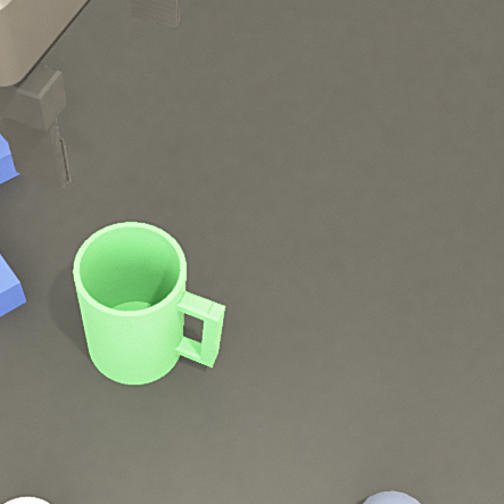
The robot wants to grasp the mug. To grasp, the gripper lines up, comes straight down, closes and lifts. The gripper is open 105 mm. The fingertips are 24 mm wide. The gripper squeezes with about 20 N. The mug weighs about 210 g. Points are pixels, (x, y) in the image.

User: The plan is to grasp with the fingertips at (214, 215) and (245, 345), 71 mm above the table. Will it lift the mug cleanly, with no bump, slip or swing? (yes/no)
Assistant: no
